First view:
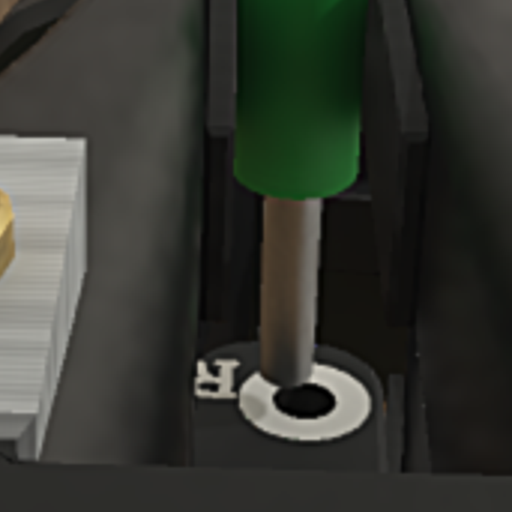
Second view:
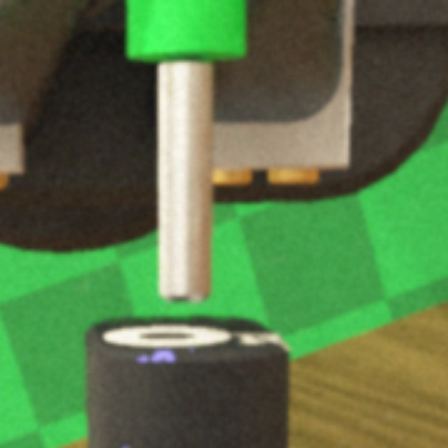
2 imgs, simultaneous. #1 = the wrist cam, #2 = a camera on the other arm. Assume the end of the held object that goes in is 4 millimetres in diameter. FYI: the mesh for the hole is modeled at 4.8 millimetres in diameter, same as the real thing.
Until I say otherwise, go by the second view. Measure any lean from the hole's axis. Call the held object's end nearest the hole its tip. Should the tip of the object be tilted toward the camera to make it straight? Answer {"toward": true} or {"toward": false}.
{"toward": false}

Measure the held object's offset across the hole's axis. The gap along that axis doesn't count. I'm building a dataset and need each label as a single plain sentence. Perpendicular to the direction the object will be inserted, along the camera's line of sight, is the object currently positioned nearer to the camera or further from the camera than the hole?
It is positioned further from the camera.

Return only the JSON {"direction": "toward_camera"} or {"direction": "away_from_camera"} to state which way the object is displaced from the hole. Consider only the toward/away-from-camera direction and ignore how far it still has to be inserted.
{"direction": "away_from_camera"}

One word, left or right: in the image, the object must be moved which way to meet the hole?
left
